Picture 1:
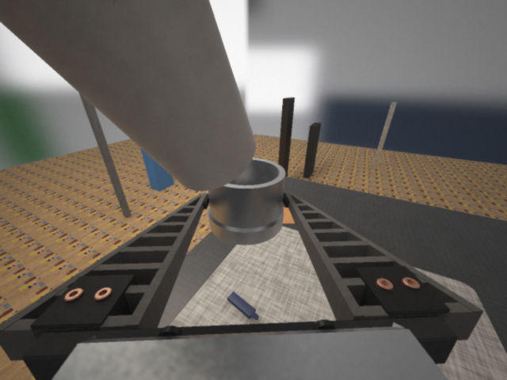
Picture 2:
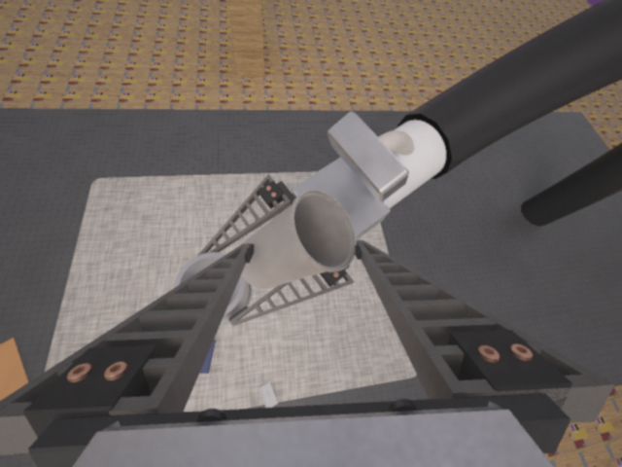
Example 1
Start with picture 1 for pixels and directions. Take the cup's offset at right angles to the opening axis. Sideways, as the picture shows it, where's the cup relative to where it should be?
Too far left

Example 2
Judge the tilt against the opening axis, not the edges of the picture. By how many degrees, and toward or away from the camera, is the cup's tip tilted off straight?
27.3 degrees, away from the camera.

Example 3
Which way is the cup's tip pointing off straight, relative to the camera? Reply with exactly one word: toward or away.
away

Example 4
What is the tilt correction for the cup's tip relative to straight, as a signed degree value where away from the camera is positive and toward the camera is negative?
-27.3°

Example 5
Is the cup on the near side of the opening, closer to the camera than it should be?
Yes

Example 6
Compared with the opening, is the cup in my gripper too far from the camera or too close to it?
It's too close to the camera.

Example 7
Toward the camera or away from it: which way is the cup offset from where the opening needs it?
Toward

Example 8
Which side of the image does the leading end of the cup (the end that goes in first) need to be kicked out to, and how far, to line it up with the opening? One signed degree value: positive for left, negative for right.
19.6°

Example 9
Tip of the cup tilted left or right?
Right
